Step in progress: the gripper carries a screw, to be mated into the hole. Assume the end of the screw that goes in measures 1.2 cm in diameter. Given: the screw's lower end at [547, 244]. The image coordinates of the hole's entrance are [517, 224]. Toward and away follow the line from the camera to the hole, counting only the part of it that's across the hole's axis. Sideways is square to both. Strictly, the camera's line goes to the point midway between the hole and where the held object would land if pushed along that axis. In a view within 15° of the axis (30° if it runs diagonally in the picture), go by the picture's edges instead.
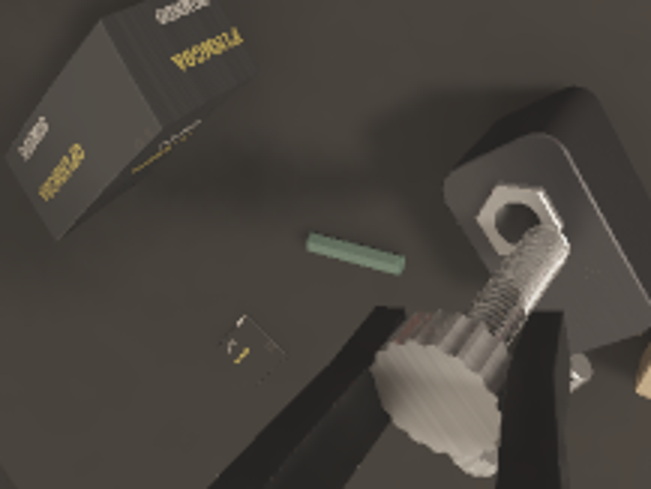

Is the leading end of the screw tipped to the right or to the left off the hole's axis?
Right

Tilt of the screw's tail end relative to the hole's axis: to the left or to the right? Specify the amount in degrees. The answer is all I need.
5° left

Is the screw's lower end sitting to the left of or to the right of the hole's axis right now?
Right

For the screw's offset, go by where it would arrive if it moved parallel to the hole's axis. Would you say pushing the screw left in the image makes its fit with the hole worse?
No
